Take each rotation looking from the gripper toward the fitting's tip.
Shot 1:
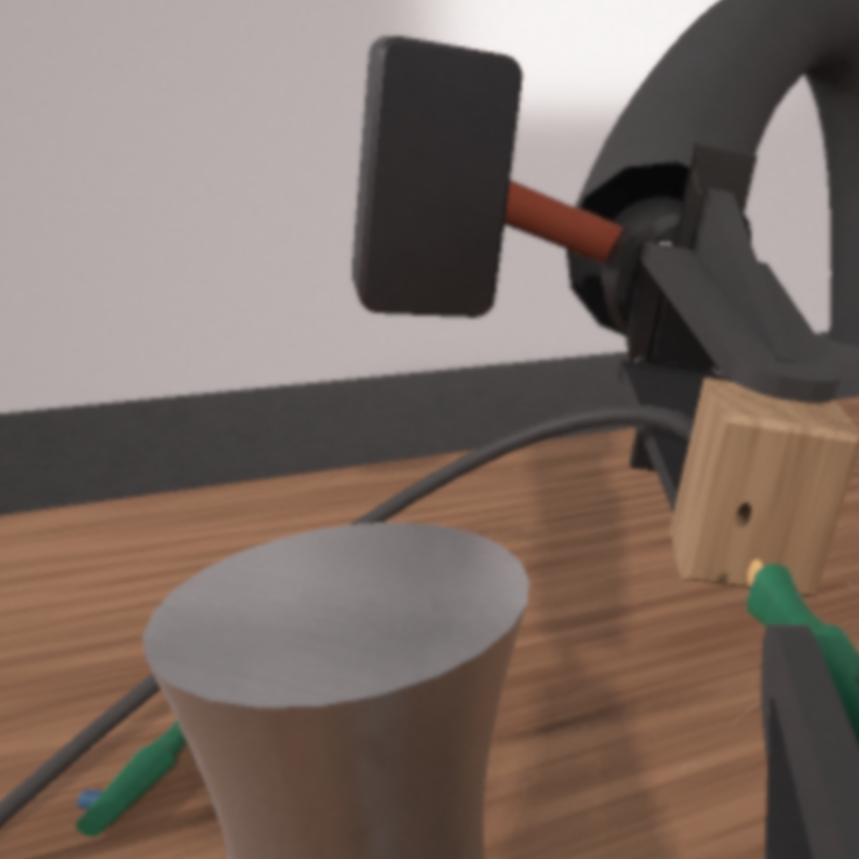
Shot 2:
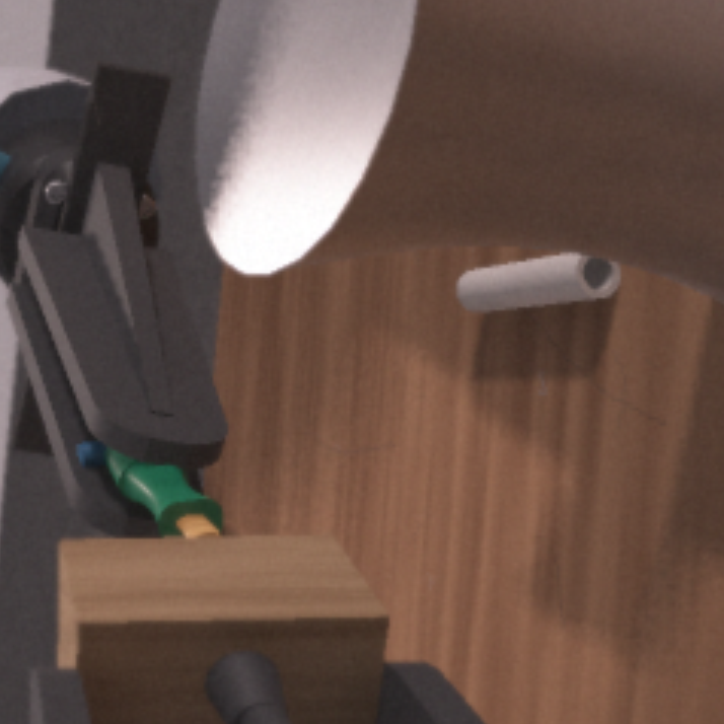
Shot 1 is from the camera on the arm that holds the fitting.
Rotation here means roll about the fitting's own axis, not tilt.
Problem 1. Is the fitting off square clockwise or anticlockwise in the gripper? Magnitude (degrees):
15° clockwise
